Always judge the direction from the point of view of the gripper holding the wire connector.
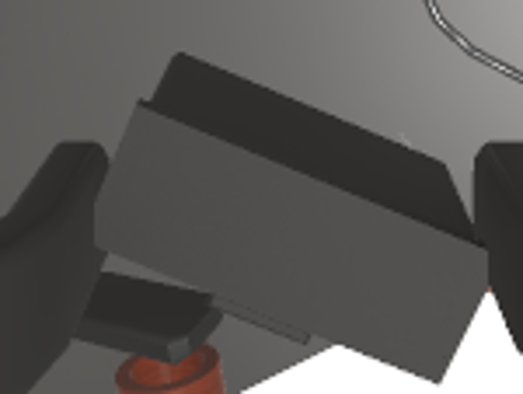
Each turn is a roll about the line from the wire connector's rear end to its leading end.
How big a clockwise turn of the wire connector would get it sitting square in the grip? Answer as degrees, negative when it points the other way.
-23
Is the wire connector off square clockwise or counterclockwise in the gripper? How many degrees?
23 degrees clockwise
